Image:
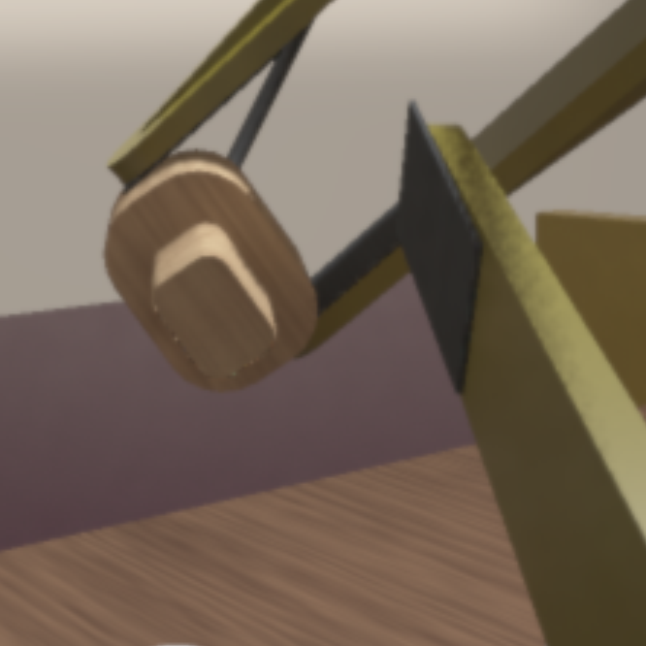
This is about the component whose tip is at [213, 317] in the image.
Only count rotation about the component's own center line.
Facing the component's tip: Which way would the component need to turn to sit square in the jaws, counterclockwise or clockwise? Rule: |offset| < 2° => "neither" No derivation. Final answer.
Counterclockwise
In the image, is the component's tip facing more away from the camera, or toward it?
Toward
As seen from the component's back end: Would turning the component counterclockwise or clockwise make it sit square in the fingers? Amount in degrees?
7° clockwise
